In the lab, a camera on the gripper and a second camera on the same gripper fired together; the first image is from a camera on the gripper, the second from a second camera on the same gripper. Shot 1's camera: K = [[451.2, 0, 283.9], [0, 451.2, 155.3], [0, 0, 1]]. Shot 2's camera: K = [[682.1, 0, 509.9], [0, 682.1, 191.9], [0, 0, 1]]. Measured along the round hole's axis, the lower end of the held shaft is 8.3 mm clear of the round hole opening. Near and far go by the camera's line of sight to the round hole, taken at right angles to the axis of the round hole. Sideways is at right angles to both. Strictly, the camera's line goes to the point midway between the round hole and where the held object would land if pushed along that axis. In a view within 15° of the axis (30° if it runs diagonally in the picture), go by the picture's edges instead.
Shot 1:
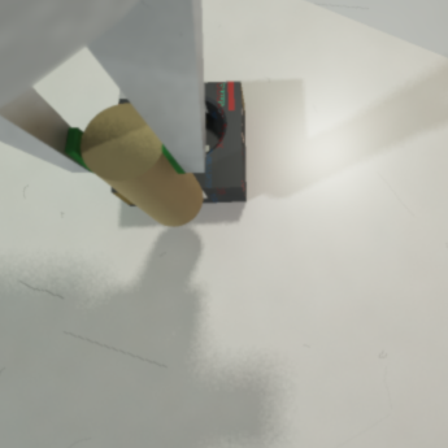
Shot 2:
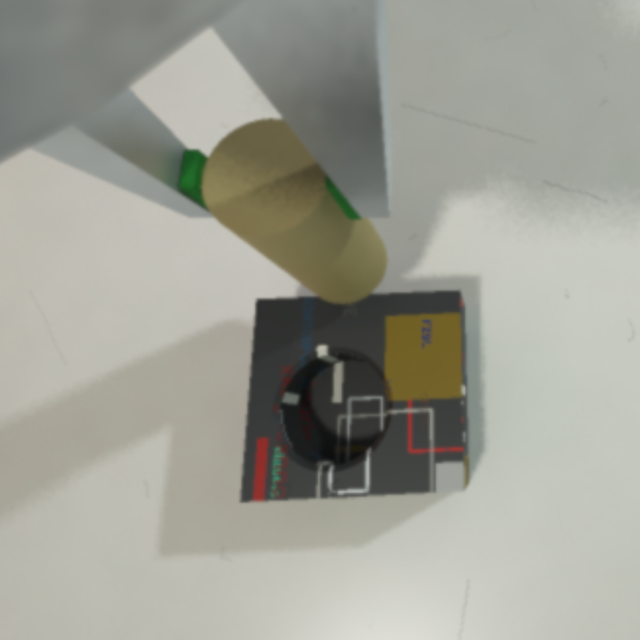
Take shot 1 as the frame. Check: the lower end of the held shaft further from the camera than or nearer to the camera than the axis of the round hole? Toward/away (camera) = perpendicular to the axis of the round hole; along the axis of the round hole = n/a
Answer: nearer

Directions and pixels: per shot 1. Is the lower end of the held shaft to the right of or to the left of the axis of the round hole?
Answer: left

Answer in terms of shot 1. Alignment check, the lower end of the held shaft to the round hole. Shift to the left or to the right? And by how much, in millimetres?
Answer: 19 mm right

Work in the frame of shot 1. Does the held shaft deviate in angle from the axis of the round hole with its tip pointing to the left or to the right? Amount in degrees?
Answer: 0°

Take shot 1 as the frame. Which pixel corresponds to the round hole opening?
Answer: (192, 125)

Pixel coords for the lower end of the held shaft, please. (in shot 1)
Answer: (175, 199)

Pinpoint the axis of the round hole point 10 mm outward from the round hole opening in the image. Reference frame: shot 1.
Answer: (187, 114)

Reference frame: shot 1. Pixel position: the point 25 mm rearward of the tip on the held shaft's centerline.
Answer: (156, 178)

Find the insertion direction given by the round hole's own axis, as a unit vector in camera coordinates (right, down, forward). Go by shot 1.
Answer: [-0.01, 0.33, 0.94]

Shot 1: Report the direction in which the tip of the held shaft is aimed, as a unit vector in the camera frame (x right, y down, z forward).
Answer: [-0.01, 0.33, 0.94]

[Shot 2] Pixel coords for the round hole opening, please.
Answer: (332, 408)

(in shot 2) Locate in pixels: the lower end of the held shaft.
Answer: (345, 261)

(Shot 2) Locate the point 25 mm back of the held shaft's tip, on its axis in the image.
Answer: (316, 230)

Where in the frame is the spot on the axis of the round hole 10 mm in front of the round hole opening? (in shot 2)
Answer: (321, 406)

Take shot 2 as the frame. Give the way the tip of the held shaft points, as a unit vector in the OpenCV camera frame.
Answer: [-0.01, 0.33, 0.94]

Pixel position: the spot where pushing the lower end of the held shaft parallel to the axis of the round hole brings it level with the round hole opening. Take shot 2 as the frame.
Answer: (352, 270)

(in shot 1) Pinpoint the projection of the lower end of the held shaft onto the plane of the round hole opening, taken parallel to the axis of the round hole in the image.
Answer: (180, 204)

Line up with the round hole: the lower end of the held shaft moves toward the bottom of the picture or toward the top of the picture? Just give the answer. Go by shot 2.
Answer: down
